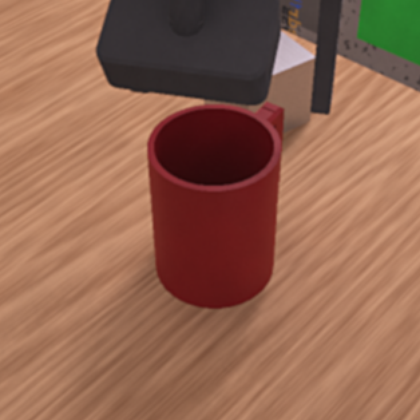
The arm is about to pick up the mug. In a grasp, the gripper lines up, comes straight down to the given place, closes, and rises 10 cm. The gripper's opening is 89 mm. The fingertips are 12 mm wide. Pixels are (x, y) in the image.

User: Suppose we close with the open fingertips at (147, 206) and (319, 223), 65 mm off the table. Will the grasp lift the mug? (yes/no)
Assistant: no
